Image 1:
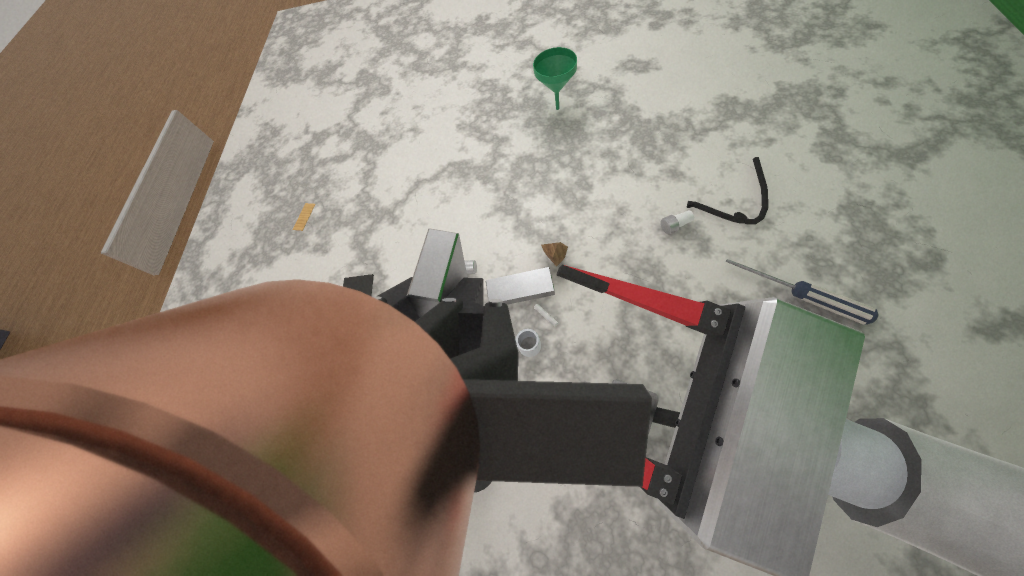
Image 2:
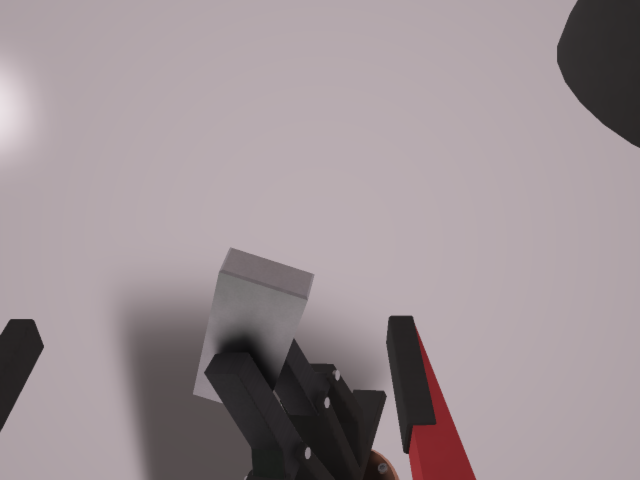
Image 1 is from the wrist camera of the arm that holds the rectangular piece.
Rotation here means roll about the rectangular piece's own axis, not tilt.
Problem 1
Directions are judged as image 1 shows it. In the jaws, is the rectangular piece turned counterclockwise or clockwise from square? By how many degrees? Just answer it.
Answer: clockwise, 8°
